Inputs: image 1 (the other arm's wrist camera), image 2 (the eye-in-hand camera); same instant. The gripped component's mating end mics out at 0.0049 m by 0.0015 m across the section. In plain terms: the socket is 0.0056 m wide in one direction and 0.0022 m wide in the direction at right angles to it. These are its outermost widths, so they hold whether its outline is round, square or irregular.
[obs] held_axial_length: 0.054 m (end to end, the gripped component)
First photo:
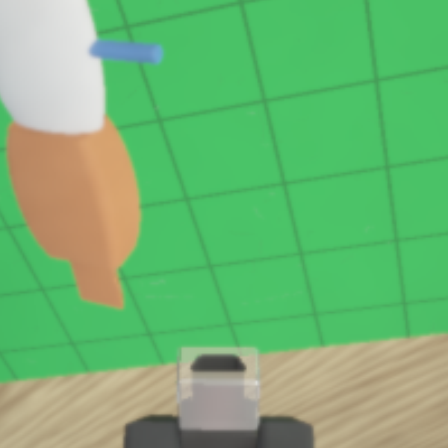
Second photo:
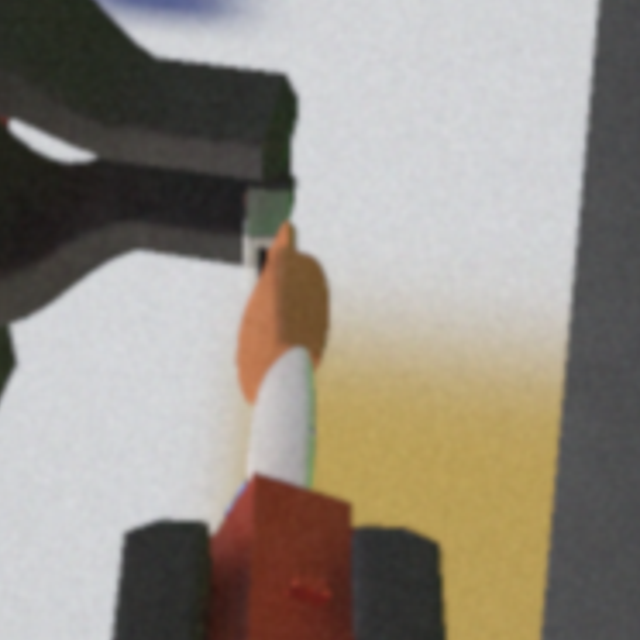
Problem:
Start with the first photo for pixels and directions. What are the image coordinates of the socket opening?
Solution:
[217, 363]
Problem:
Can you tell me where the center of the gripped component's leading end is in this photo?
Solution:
[105, 299]
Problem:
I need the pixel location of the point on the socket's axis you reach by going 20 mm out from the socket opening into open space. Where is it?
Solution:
[217, 210]
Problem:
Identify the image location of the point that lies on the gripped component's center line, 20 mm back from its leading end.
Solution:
[58, 129]
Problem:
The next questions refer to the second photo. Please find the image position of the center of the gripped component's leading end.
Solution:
[284, 238]
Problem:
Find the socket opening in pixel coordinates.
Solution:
[267, 264]
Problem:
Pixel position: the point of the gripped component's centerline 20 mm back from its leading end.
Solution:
[282, 374]
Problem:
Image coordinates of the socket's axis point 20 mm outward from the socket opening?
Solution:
[261, 404]
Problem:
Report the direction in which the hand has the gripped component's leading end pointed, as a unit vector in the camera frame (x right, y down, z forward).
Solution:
[0.04, -0.61, 0.79]
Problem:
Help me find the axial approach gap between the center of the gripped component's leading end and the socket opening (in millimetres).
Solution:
7.4
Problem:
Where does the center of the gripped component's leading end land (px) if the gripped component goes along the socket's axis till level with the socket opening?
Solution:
[285, 189]
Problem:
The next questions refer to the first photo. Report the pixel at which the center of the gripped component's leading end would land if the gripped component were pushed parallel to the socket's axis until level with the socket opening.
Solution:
[111, 349]
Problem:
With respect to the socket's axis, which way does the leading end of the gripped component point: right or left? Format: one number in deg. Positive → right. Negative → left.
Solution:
6.1
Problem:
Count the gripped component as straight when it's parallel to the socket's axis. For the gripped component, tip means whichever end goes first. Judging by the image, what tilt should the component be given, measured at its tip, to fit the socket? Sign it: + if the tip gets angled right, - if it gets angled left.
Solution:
-6.1°
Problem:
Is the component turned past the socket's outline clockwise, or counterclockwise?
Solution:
clockwise
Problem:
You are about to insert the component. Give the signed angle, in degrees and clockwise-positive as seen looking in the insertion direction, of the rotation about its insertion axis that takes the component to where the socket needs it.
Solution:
-23.5°
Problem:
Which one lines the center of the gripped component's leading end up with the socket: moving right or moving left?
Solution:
right
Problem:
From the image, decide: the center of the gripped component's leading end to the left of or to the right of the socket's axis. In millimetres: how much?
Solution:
11.1 mm left
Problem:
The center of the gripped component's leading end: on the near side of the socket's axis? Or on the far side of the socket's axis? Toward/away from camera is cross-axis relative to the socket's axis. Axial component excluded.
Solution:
far side
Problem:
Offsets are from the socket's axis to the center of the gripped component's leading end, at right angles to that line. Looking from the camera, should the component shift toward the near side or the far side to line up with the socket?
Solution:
Near side
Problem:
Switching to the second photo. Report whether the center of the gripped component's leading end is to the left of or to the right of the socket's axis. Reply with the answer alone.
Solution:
right
